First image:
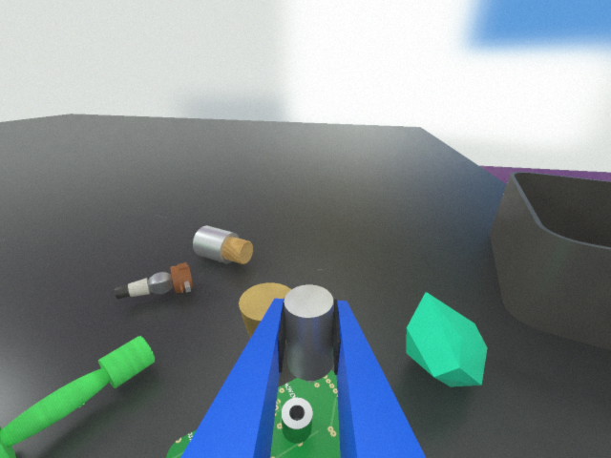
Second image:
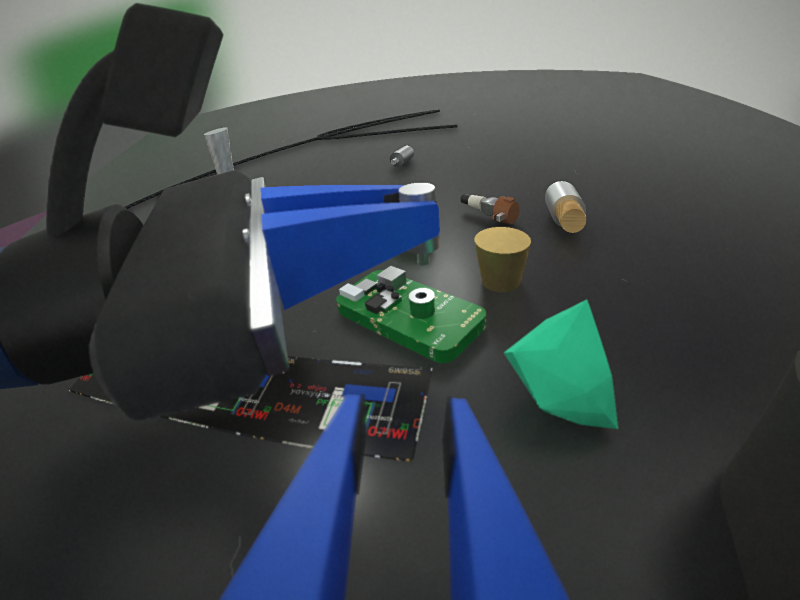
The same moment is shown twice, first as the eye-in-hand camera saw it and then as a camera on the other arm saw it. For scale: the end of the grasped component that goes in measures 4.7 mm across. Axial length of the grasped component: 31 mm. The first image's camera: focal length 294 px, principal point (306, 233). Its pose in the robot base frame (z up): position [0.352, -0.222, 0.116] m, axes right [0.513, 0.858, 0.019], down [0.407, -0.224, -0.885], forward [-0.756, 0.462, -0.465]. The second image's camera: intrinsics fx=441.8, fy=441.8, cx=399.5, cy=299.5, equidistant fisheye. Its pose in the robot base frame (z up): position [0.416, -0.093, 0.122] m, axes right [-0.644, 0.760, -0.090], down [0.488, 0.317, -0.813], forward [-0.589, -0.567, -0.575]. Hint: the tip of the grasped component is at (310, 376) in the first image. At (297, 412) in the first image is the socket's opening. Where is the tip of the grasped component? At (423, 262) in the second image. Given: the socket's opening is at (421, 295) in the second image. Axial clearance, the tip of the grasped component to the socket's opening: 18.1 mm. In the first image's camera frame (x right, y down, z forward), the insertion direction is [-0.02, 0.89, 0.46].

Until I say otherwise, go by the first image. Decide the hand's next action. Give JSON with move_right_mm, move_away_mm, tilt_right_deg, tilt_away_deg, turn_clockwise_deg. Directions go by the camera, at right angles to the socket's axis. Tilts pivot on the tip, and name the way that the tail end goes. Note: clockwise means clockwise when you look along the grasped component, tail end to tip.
{"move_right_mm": -4.3, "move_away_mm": -0.6, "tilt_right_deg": 3, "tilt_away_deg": 0, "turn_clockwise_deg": 0}

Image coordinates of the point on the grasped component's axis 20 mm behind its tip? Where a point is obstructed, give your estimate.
(309, 329)

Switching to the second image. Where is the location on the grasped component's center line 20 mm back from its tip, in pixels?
(419, 215)

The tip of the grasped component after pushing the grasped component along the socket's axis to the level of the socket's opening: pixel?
(426, 300)

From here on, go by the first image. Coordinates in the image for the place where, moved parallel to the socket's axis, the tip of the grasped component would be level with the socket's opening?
(309, 411)
